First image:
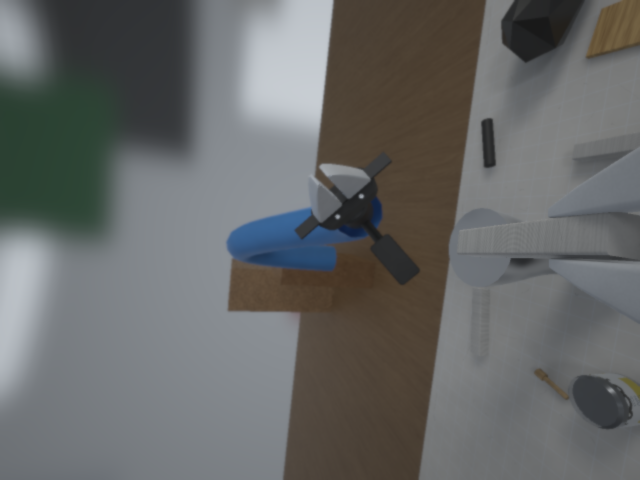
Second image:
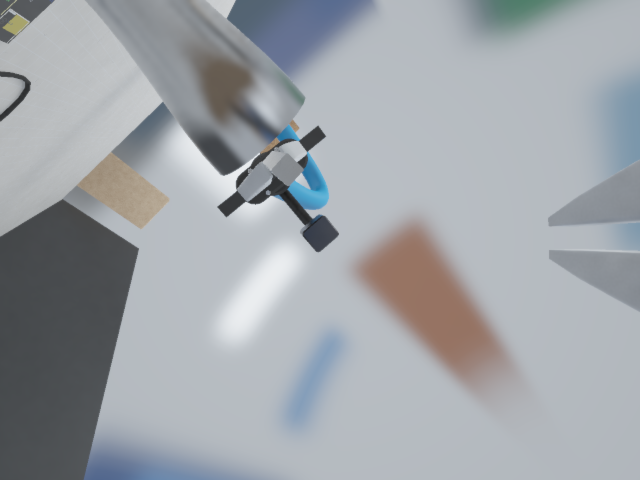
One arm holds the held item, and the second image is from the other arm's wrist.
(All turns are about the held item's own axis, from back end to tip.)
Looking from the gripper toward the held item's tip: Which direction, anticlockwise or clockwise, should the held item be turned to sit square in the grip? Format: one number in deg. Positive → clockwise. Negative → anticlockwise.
-9

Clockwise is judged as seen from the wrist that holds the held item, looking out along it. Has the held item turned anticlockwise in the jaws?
no

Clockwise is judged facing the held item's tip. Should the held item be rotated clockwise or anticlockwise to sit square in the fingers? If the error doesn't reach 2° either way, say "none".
clockwise

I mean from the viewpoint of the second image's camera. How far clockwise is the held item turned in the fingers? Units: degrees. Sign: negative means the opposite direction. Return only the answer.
-9
